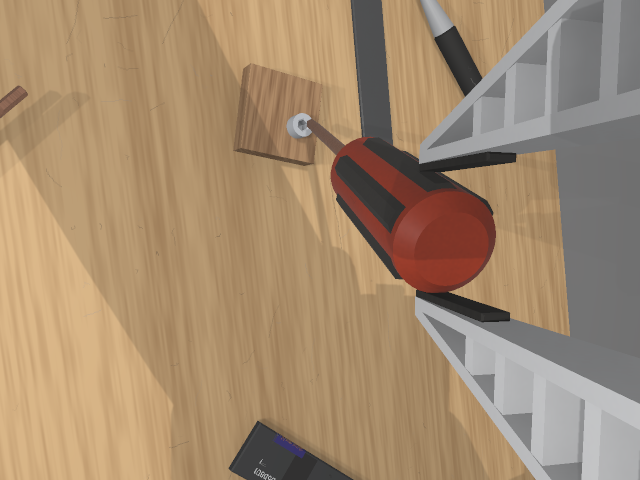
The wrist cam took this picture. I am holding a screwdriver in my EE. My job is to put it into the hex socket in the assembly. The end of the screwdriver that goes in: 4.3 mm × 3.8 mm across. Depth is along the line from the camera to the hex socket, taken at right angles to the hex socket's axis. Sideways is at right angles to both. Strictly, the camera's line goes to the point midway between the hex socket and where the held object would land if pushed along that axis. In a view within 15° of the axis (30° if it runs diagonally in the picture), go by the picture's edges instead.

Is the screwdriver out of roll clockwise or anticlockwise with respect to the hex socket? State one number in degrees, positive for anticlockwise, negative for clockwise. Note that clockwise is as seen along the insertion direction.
10
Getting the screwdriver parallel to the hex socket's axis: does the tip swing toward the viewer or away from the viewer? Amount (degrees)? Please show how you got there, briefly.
Tip at (311, 123)
50 mm back along its center line: (337, 147)
If it were straight, that would be at (380, 97)
The difference has a component of 48.1 px toward the viewer
At about 2.45 px/mm, that's 48.1 / 2.45 = 19.6 mm
Its tail end leans asin(19.6 / 50) = 23° that way, so its tip points away from the viewer
=> toward, 23°
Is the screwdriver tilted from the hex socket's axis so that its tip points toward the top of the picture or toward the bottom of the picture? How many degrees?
up, 12°
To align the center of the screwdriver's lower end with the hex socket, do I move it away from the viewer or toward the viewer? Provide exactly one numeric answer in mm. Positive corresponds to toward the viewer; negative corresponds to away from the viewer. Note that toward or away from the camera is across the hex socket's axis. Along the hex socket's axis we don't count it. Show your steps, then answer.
Tip at (311, 123), hex socket at (303, 124)
Gap along the axis ≈ 7.8 mm
Pushed straight in, it lands at (302, 127)
Its miss has a component of 1.5 px toward the viewer
Scale that way ≈ 2.02 px/mm
Offset = 1.5 / 2.02 = 0.7 mm
=> -0.7
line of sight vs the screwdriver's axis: 14°
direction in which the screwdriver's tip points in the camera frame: [-0.19, -0.35, 0.92]
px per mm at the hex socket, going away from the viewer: 2.0
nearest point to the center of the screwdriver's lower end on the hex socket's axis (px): (311, 121)
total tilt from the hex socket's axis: 26°
